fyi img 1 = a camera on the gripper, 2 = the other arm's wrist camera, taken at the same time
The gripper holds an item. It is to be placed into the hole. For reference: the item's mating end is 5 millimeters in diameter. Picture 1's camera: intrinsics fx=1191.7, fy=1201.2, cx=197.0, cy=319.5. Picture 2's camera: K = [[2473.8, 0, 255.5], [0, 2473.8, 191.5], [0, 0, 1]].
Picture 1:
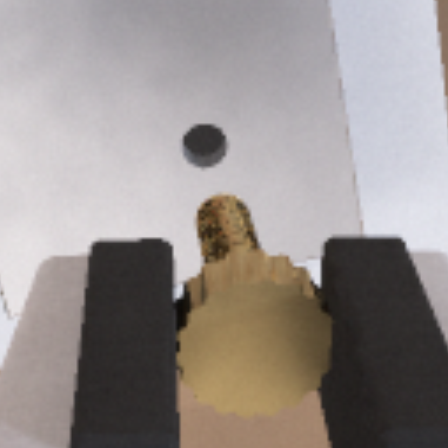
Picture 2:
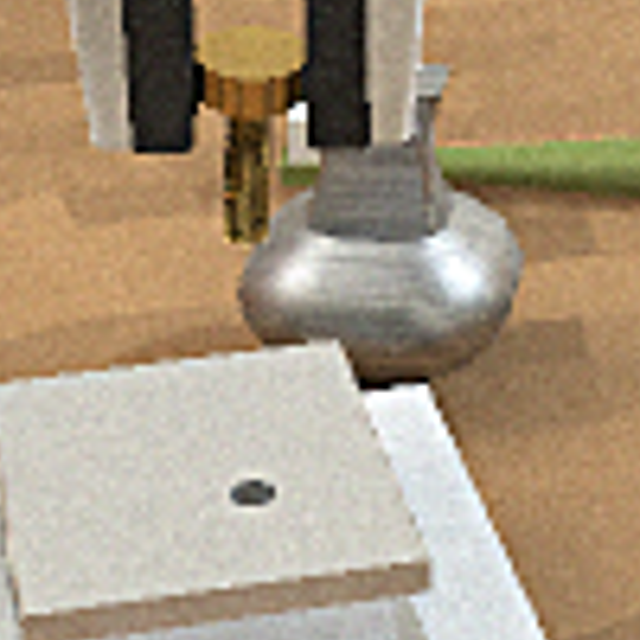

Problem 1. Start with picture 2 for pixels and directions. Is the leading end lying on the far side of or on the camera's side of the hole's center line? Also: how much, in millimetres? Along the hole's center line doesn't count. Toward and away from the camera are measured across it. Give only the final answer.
far side, 3.0 mm
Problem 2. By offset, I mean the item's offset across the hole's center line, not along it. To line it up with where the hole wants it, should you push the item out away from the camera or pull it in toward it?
Pull in
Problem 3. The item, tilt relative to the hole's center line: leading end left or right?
left
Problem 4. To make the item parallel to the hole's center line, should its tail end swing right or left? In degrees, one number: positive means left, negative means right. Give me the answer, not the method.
+3.8
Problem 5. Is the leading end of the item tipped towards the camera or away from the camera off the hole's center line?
away
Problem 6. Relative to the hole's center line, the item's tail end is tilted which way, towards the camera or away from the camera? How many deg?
towards, 5.5°
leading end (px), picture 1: [222, 217]
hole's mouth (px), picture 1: [204, 146]
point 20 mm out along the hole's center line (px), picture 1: [210, 207]
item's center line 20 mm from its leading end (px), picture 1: [252, 335]
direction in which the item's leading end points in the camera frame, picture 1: [-0.10, -0.51, 0.86]
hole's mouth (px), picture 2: [252, 493]
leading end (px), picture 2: [246, 233]
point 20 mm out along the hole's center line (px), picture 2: [244, 338]
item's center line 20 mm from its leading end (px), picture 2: [250, 69]
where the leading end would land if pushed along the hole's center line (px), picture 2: [258, 478]
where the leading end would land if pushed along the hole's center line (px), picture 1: [210, 119]
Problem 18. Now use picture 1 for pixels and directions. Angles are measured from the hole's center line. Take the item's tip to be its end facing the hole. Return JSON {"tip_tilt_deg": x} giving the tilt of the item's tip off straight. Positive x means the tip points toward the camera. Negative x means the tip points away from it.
{"tip_tilt_deg": 5.7}
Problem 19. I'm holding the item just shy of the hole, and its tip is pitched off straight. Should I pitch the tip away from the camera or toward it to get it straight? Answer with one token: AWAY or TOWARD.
AWAY
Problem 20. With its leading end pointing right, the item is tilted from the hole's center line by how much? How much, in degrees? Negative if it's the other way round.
-3.4
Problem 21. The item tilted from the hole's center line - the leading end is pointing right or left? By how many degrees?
left, 3.4°
